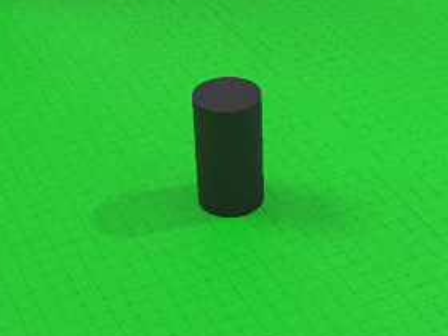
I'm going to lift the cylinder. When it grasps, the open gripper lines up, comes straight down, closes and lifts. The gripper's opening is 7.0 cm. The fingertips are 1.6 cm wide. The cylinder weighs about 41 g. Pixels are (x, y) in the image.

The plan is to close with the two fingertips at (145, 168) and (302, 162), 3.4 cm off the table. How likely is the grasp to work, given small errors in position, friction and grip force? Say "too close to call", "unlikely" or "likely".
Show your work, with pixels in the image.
Way in: clear.
The fingers overlap it by 2.4 cm from their tips.
They only catch its edge, so the first finger pushes it aside.
Answer: unlikely
